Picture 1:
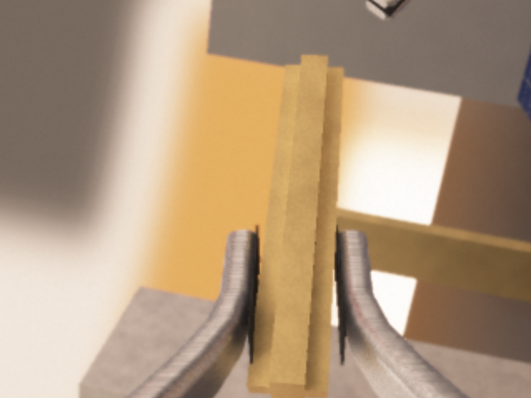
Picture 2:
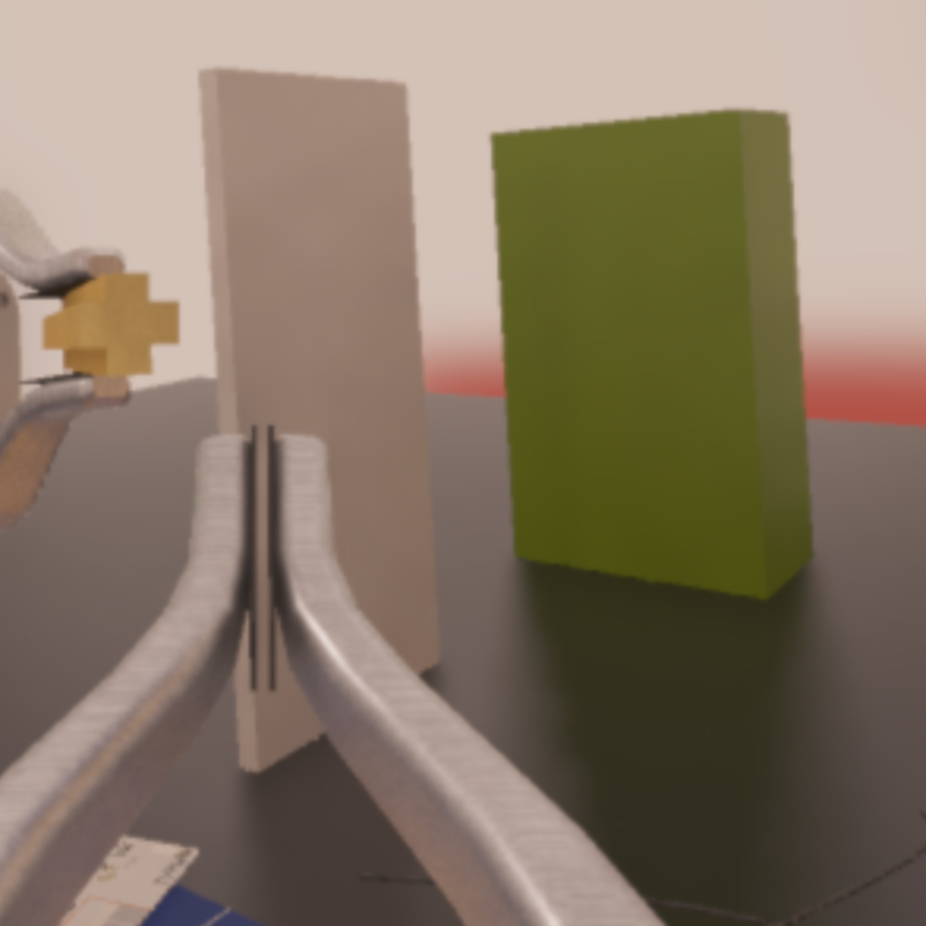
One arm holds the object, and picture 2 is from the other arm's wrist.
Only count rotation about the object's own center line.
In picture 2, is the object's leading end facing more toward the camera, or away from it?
toward
